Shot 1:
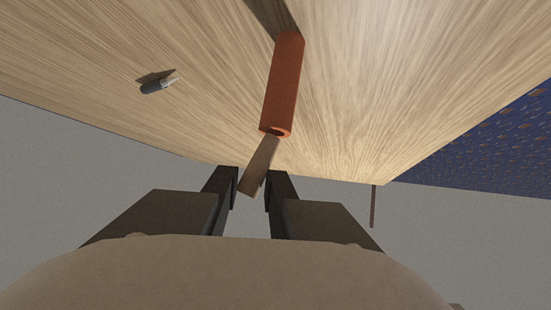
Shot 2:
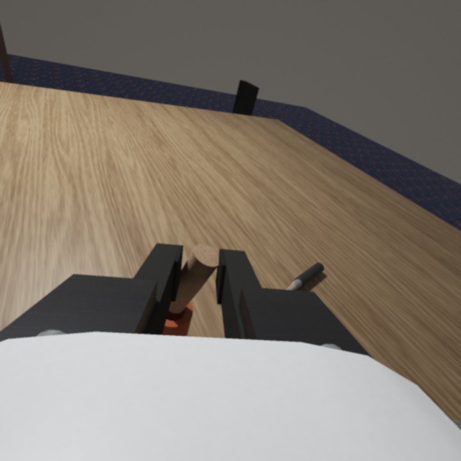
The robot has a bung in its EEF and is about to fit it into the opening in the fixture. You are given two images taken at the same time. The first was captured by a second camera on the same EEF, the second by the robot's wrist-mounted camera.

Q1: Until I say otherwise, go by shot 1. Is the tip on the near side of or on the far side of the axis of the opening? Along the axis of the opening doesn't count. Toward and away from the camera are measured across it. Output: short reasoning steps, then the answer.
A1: Shot 1: tip at (273, 137), opening at (274, 132)
Shot 2: tip at (174, 304), opening at (173, 309)
Let g be the gap along the axis, d the offset away from shot 1's camera, and s the offset to the right in shot 1
s ≈ -0.3 mm
In shot 1 it looks 2.9 mm out along the axis: 0.95 g + 0.31 d = 2.9
In shot 2 it looks 2.8 mm out along the axis: 0.58 g + 0.81 d - 0.07 s = 2.8
Solving: g = 2.5 mm, d = 1.6 mm
Answer: Far side

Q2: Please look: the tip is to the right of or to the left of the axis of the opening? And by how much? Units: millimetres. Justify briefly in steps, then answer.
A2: Tip at (273, 137), opening at (274, 132)
Gap along the axis ≈ 2.5 mm
Pushed straight in, it lands at (273, 133)
Its miss has a component of 0.4 px left
Scale that way ≈ 1.61 px/mm
Offset = 0.4 / 1.61 = 0.2 mm
Answer: 0.2 mm left

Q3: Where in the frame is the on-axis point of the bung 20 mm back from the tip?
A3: (259, 166)

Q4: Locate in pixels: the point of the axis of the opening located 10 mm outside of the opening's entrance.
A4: (271, 148)

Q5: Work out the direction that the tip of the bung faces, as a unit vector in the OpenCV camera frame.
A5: [0.42, -0.88, 0.21]

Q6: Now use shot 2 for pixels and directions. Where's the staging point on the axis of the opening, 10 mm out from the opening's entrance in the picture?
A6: (175, 297)

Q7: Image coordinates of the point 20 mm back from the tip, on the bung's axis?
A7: (190, 280)

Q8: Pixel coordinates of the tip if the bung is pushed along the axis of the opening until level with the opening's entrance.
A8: (174, 307)
